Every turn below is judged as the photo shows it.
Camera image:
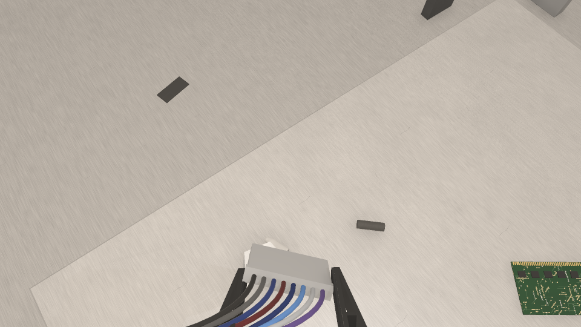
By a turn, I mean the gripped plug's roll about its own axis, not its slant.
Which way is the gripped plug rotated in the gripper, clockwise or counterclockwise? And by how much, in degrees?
14° clockwise
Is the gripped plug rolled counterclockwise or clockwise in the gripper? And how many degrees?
14° clockwise
